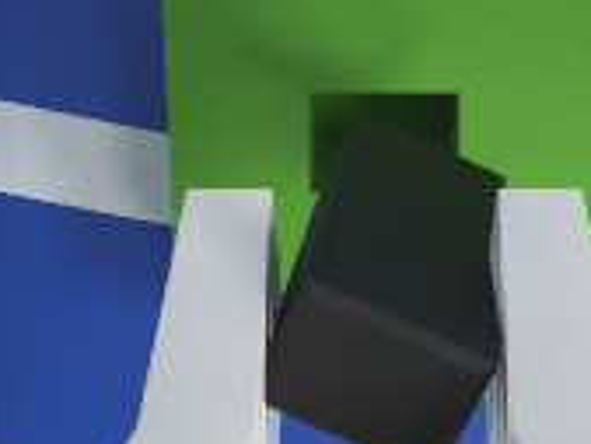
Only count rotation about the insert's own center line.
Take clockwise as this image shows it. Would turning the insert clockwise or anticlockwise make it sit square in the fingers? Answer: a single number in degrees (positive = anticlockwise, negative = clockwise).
24
